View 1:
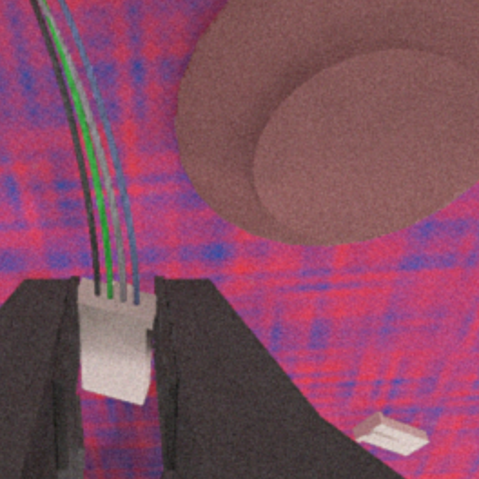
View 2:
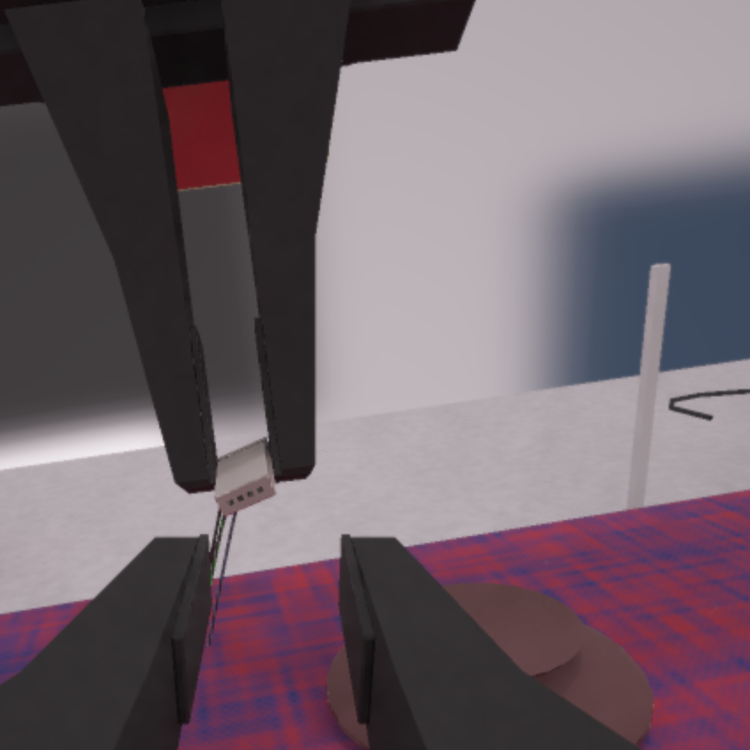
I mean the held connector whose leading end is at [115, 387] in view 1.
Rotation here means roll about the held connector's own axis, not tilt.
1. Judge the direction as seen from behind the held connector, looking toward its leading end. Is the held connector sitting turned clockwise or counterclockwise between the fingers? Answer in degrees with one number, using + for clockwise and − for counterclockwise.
+17

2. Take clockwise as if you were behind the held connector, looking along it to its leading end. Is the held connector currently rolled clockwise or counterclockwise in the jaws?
Clockwise

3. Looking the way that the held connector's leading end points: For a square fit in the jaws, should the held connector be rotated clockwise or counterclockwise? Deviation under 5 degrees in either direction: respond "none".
Counterclockwise

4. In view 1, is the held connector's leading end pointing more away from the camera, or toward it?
Away

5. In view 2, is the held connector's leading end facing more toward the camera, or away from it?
Toward
